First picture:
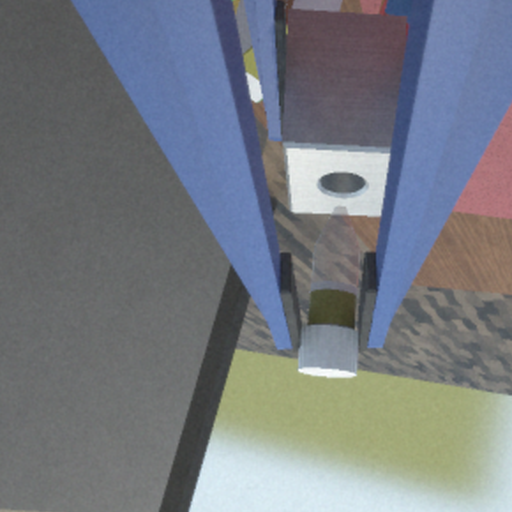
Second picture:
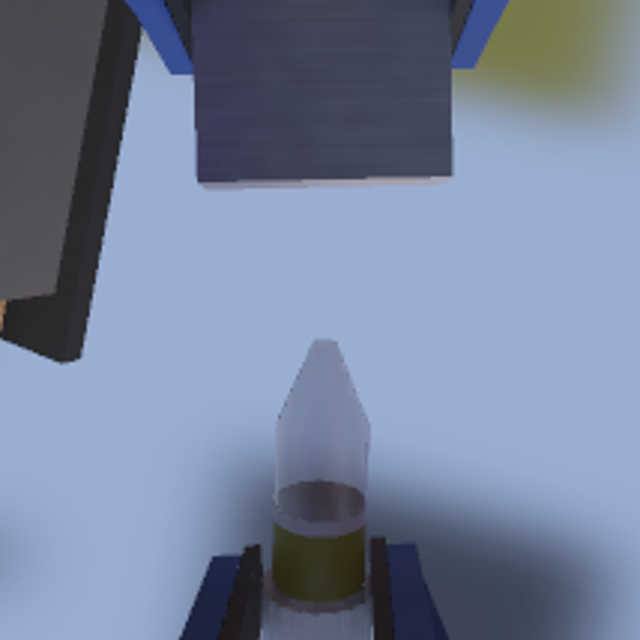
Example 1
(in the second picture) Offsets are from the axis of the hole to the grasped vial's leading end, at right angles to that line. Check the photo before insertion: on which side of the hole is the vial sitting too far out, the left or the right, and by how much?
The left, 1 mm
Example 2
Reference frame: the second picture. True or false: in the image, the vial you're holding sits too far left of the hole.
True
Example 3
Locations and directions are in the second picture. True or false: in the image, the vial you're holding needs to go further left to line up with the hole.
False
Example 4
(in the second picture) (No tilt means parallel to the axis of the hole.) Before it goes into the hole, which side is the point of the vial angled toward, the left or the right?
It's angled toward the right.
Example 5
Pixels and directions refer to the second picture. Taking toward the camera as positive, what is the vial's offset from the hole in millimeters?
26 mm
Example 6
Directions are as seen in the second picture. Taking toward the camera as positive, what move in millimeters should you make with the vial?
-26 mm
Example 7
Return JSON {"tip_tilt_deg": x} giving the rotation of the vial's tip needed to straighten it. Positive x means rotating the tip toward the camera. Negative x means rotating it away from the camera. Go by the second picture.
{"tip_tilt_deg": -3.7}
